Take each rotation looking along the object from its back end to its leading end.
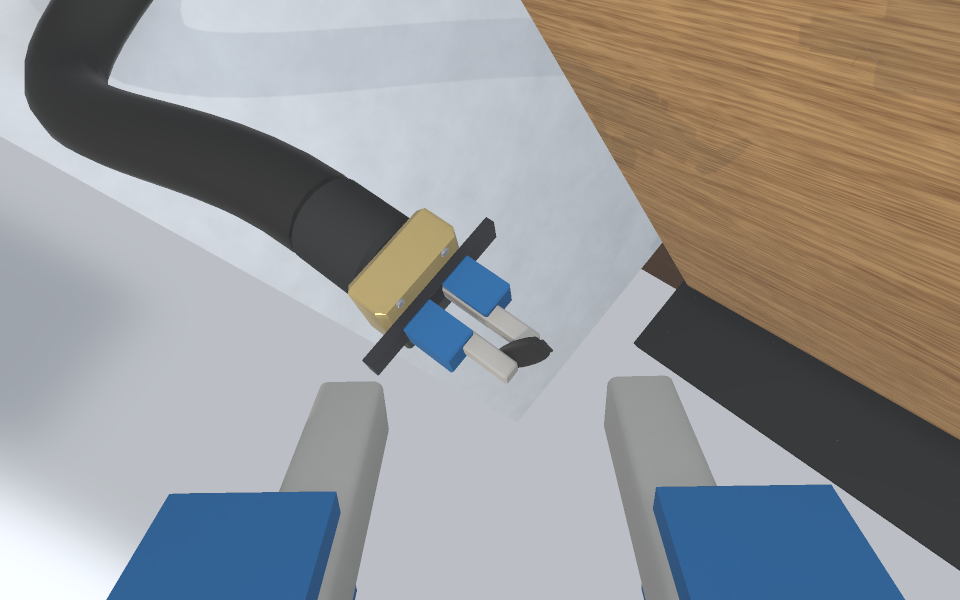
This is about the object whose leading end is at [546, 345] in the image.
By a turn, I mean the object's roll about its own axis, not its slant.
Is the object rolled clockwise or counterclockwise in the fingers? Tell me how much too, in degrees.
Counterclockwise, 6.4°
